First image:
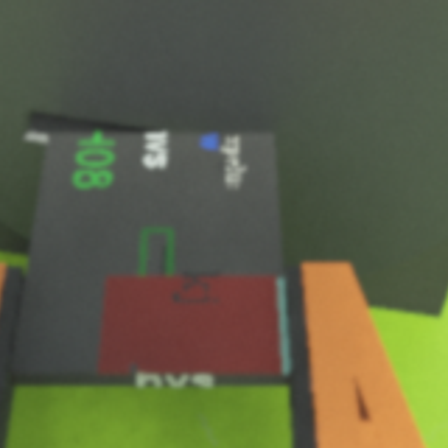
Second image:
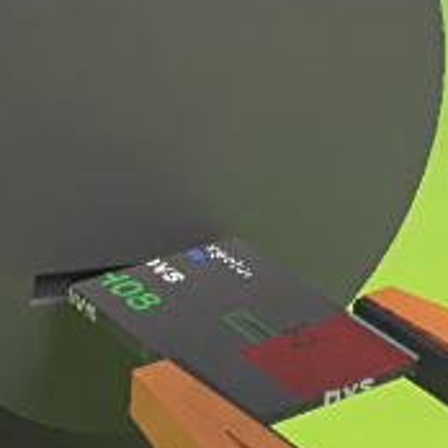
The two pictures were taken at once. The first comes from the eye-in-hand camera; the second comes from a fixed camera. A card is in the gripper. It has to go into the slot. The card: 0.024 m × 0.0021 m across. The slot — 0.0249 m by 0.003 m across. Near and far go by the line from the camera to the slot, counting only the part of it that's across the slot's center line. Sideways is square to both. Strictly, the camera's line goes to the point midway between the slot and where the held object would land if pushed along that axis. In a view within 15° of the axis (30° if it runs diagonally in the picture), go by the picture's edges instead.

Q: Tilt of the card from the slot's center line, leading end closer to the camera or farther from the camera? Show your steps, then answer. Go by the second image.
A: Leading end at (153, 267)
30 mm back along its center line: (320, 387)
If it were straight, that would be at (306, 385)
The difference has a component of 13.3 px farther from the camera
At about 6.4 px/mm, that's 13.3 / 6.4 = 2.1 mm
Its rear end leans asin(2.1 / 30) = 4° that way, so its leading end points closer to the camera
So: Closer

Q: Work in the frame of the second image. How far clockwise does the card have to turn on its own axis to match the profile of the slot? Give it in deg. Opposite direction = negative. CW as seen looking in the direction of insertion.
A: 8

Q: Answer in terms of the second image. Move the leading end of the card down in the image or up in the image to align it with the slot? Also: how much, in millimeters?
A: 3.1 mm down
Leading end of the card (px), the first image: (161, 139)
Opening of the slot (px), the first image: (141, 142)
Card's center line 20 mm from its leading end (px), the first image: (155, 277)
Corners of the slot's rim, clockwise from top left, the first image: (29, 114), (256, 148), (251, 169), (27, 135)
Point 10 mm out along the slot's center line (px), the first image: (130, 203)
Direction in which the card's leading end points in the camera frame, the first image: [0.00, -0.60, 0.80]
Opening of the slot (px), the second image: (126, 279)
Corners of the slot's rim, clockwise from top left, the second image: (37, 278), (214, 259), (210, 281), (34, 301)
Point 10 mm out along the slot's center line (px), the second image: (172, 316)
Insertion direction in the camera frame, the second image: [-0.47, -0.41, 0.79]
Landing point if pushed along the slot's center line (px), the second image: (144, 260)
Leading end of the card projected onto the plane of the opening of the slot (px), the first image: (163, 129)

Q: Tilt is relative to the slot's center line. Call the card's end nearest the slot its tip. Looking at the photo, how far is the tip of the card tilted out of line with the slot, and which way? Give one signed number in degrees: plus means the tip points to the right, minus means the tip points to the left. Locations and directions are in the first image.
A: -4°
